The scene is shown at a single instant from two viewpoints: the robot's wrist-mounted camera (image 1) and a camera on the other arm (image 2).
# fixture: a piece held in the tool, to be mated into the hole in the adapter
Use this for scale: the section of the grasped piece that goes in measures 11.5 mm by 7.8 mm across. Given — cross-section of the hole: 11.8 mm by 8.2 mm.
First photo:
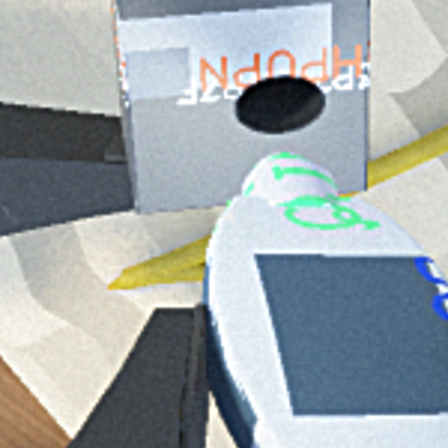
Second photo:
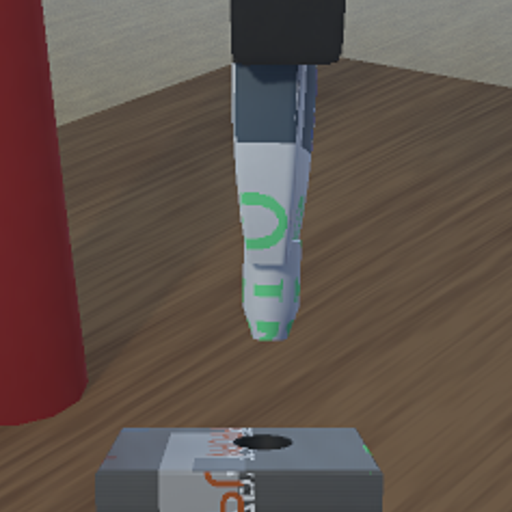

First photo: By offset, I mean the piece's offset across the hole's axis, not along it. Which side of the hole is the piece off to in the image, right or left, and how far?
Left, 2.2 mm
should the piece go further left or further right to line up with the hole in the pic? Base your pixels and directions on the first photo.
further right
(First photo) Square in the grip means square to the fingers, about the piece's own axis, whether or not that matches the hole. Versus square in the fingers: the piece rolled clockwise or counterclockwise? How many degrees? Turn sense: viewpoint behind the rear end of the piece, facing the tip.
Clockwise, 8 degrees
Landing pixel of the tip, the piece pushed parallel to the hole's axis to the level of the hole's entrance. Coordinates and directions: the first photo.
(265, 112)
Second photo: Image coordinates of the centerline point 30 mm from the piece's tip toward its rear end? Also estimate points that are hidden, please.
(276, 108)
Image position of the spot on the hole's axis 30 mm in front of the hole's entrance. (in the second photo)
(264, 227)
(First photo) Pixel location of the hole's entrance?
(280, 105)
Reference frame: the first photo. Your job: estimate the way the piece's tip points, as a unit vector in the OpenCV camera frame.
[-0.18, -0.61, 0.77]
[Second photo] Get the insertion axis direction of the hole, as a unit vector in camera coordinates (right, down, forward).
[0.00, 0.96, 0.28]
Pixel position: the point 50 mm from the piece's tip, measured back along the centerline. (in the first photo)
(362, 429)
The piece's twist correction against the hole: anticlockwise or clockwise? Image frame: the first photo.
The twist correction is anticlockwise.
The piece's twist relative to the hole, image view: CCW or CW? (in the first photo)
CW
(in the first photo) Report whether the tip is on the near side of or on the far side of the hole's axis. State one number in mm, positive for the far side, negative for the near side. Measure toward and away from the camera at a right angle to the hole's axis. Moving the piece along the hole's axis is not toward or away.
0.3
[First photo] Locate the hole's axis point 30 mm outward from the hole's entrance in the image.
(321, 225)
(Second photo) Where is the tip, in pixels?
(270, 337)
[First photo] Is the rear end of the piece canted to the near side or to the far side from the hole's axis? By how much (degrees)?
Far side, 1 degree
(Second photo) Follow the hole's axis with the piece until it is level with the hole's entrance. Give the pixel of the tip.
(269, 444)
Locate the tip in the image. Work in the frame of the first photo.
(283, 169)
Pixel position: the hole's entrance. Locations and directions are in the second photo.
(263, 441)
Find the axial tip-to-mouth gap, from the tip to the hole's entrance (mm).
15.1 mm
